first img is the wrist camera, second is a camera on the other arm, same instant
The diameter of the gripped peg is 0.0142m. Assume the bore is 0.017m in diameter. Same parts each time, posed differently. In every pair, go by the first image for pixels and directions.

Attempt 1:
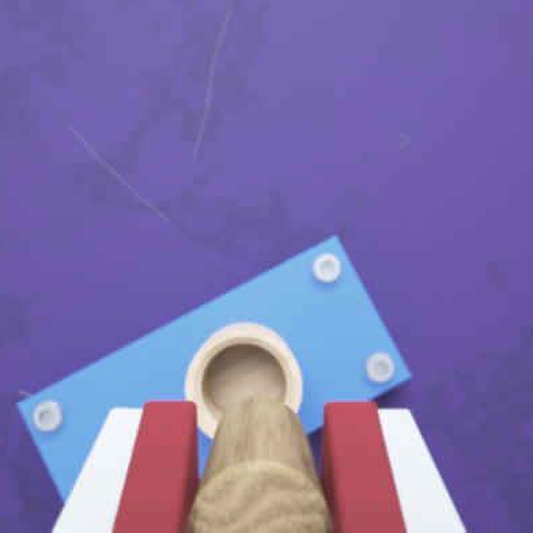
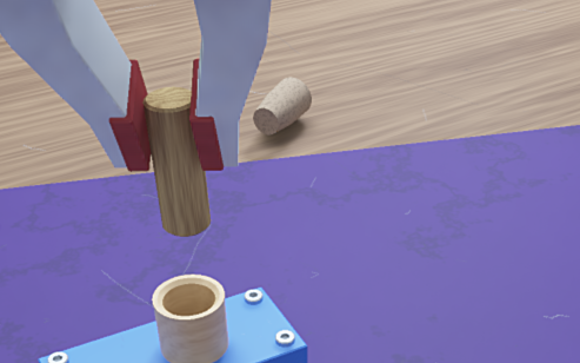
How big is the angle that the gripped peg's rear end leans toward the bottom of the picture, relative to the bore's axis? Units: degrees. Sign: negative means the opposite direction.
0
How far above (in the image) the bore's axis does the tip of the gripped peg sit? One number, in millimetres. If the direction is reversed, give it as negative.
-3.9
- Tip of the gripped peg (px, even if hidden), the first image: (260, 443)
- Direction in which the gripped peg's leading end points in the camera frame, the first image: [-0.01, 0.11, 0.99]

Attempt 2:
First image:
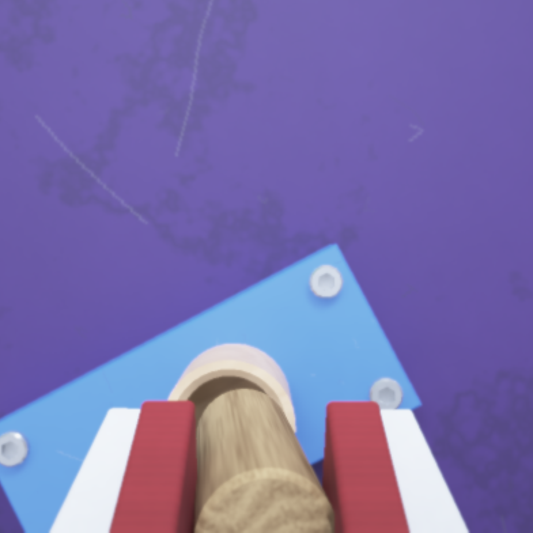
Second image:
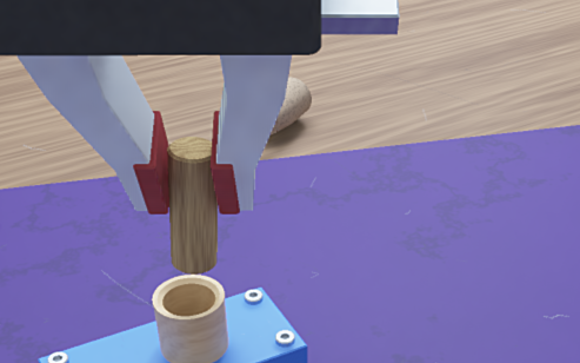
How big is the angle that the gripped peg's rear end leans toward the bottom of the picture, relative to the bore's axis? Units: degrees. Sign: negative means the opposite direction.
0
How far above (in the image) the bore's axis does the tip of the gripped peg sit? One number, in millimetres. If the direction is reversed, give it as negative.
2.0
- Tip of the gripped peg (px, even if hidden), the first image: (243, 435)
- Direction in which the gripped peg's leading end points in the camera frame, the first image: [-0.10, 0.06, 0.99]

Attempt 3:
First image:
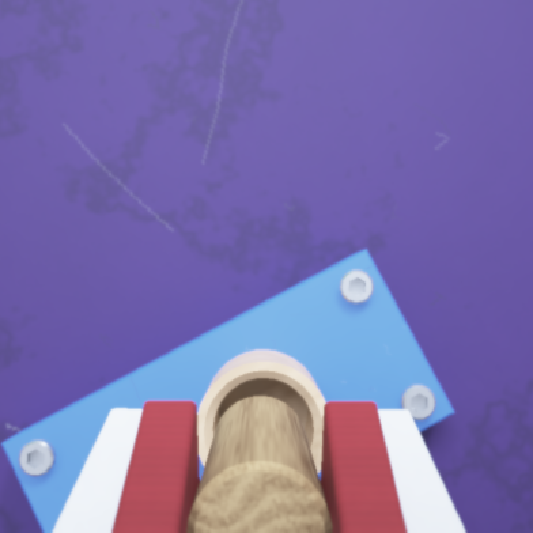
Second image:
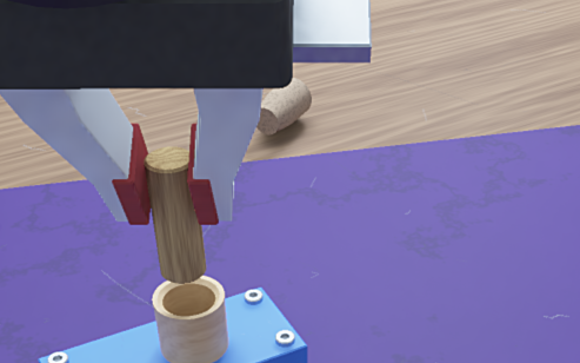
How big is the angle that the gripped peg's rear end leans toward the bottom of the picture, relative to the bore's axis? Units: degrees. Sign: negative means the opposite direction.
0
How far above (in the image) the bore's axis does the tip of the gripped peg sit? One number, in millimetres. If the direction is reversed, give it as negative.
0.3
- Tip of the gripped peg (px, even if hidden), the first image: (260, 442)
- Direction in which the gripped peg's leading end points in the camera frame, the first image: [-0.01, 0.10, 0.99]
